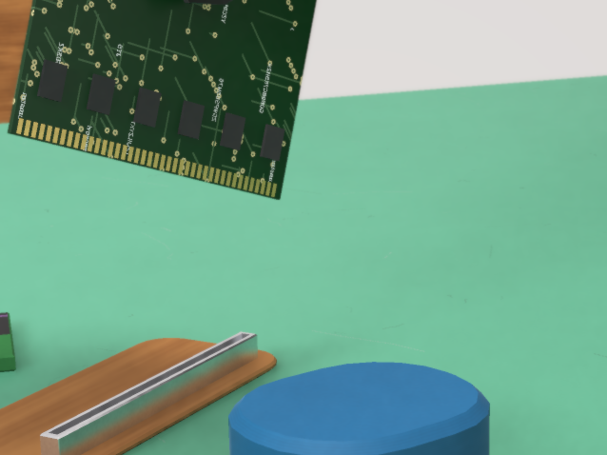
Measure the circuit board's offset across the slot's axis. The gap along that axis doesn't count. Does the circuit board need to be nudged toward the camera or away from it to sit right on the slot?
Toward it
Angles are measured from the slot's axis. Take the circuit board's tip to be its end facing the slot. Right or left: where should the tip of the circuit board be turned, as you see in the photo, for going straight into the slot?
right
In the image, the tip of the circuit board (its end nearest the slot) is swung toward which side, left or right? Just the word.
left
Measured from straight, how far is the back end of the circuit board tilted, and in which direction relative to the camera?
15°, away from the camera
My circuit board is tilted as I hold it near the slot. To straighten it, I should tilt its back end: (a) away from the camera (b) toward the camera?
b
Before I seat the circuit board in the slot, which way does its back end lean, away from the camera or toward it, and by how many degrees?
Away from the camera, by 15 degrees.
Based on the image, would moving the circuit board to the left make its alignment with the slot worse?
No
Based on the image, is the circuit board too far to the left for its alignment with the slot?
No
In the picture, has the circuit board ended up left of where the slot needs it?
No
